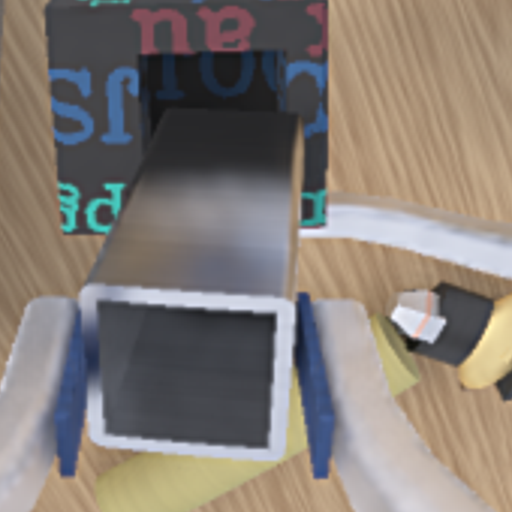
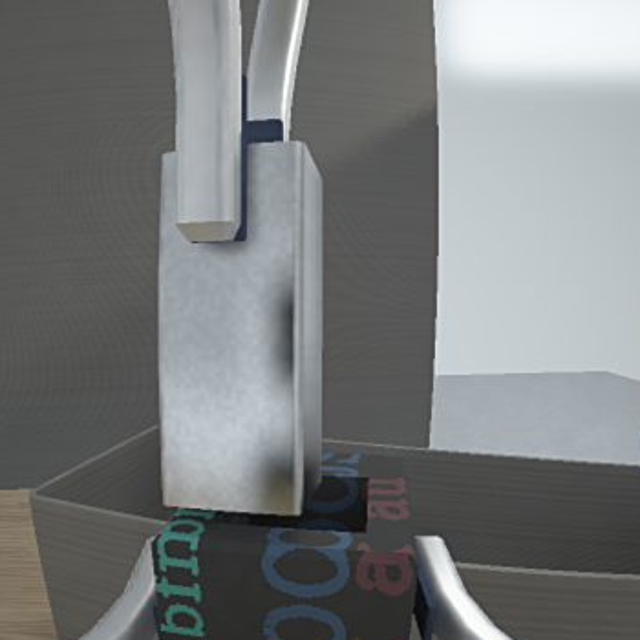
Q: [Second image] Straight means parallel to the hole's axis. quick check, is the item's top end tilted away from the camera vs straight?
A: yes
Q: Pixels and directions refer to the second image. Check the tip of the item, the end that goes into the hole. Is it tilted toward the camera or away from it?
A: Toward the camera
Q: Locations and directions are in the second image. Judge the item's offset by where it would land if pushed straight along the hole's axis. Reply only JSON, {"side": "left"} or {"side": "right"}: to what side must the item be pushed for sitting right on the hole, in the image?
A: {"side": "right"}
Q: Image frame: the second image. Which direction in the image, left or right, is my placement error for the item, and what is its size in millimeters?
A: Left, 7.9 mm
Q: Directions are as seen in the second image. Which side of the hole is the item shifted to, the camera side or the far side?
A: The camera side, 1.0 mm.
